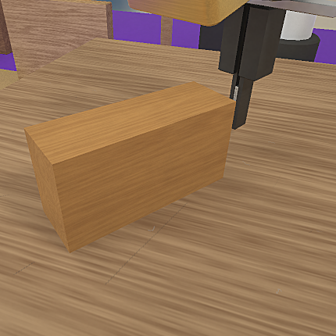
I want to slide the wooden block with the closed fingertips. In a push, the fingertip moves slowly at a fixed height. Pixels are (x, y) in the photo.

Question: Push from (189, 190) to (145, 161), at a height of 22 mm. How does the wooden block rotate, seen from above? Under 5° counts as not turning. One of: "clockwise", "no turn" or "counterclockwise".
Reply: counterclockwise
